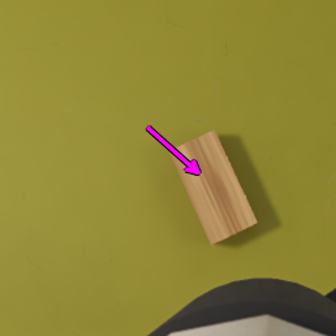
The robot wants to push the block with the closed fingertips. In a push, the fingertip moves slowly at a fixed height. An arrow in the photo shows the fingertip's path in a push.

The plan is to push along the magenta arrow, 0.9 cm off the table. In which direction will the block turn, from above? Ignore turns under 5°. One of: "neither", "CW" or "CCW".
neither
